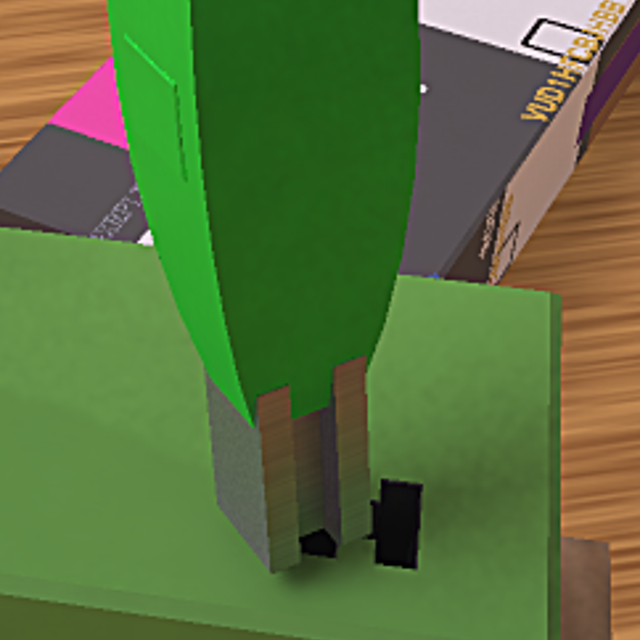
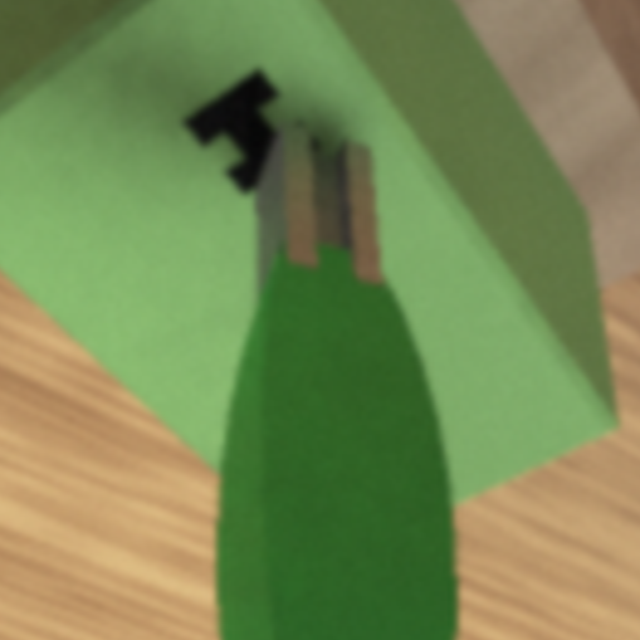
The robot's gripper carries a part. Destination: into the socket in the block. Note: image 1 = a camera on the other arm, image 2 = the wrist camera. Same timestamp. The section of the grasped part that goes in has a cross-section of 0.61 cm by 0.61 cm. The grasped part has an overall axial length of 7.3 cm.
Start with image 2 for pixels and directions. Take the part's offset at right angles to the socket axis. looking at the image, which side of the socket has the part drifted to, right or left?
right
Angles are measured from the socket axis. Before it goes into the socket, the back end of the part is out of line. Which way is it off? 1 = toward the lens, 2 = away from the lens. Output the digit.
2
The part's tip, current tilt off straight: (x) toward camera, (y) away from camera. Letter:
x
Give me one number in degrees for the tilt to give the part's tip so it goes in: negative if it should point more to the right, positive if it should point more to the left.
-4°
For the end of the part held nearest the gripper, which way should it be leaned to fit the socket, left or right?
left
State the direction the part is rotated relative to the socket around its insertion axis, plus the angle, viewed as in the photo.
counterclockwise, 34°
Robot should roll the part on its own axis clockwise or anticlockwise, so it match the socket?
clockwise
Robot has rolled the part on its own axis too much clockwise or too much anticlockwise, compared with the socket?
anticlockwise
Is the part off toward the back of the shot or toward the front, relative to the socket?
Toward the back
